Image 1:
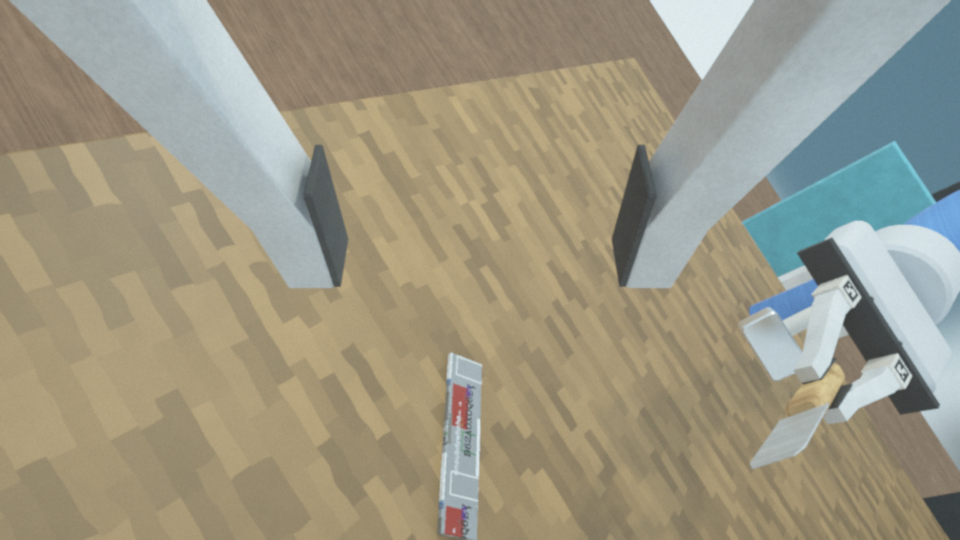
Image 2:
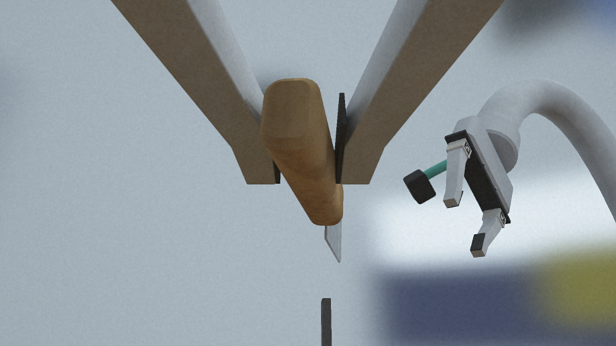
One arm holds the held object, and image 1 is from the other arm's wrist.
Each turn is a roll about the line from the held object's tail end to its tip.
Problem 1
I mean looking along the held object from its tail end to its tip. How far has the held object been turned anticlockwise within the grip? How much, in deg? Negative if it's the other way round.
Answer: -3

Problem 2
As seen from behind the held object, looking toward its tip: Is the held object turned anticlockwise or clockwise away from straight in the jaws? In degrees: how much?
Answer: 3 degrees clockwise
